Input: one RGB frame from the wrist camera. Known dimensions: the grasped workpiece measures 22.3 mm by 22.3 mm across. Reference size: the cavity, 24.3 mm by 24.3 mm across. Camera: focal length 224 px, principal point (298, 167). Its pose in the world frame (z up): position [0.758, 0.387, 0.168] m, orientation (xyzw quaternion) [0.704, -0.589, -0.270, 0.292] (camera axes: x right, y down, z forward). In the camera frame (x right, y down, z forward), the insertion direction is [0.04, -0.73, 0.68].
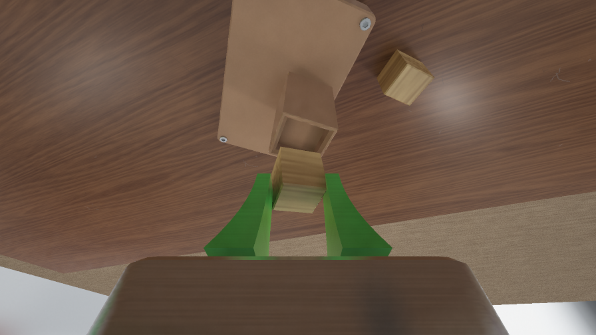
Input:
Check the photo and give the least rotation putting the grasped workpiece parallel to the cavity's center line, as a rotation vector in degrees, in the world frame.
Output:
[-7, -1, 0]
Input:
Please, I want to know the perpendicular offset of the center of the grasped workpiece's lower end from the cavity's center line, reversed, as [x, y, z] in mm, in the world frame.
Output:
[7.7, -2.1, 0.0]
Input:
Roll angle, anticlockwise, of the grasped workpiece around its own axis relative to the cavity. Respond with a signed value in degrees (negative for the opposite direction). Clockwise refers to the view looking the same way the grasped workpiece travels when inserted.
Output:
2
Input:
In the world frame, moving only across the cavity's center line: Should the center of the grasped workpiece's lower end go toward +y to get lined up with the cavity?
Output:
no
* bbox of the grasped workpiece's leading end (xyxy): [272, 146, 318, 177]
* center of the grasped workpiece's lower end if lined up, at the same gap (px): (300, 154)
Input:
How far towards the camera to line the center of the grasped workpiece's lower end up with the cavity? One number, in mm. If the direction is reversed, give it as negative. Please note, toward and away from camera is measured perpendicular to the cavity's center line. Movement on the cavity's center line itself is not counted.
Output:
7.4
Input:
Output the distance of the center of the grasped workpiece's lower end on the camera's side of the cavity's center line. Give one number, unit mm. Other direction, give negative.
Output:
-7.4
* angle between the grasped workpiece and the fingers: 8°
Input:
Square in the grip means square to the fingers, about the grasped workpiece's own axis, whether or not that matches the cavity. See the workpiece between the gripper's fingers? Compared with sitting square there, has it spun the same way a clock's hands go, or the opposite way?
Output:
It has spun the same way as a clock's hands, by 17°.
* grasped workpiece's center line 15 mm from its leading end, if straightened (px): (293, 183)
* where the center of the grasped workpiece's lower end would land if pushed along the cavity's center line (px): (295, 151)
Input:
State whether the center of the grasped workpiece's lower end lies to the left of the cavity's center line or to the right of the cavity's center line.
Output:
left
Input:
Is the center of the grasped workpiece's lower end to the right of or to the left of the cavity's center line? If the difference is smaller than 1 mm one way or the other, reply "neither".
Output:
left
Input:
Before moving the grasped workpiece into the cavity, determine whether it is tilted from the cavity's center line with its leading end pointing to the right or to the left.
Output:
left
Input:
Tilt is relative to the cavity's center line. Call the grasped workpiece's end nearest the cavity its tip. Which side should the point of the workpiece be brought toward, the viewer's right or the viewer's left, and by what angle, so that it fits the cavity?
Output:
The viewer's right, 7°
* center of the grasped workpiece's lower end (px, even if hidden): (294, 163)
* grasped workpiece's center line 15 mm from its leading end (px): (297, 184)
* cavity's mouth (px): (301, 142)
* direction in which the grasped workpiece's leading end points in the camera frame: [-0.09, -0.73, 0.68]
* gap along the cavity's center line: 9.8 mm
